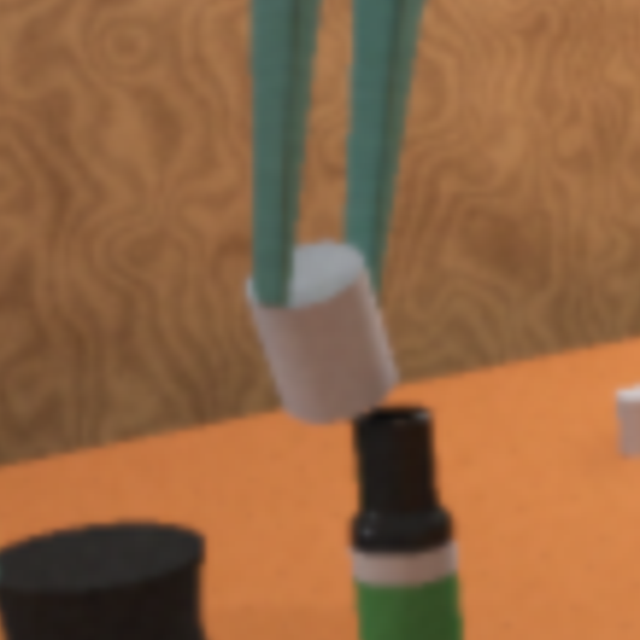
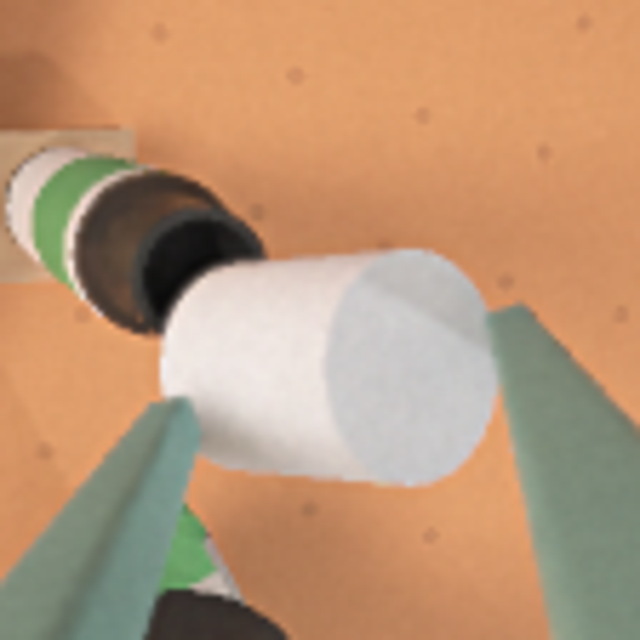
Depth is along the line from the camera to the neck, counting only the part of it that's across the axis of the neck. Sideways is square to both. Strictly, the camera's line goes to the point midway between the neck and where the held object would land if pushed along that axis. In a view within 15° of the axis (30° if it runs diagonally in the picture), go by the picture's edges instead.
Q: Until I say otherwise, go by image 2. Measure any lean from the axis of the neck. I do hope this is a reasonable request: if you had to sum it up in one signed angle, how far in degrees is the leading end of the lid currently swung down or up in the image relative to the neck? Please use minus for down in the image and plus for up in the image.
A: -19°
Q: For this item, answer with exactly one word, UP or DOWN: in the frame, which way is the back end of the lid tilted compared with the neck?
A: UP
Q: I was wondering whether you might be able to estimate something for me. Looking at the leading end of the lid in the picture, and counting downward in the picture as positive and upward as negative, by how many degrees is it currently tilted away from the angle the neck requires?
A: +19°
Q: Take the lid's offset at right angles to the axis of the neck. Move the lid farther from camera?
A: No
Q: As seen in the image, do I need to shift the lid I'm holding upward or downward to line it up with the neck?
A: upward
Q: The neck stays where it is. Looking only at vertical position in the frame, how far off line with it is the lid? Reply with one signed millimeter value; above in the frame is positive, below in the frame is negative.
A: -4.9 mm
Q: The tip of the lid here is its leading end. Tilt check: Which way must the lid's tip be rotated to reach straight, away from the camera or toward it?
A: The tip must be rotated 15° away from the camera.
